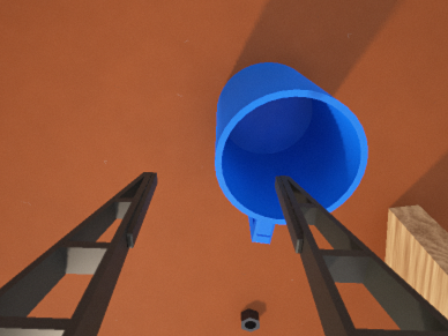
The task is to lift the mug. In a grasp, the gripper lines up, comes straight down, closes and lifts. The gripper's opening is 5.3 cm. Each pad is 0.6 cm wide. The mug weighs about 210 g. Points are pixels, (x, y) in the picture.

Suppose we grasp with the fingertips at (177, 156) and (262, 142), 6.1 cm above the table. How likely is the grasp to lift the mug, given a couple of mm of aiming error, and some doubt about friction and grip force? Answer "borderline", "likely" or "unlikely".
likely
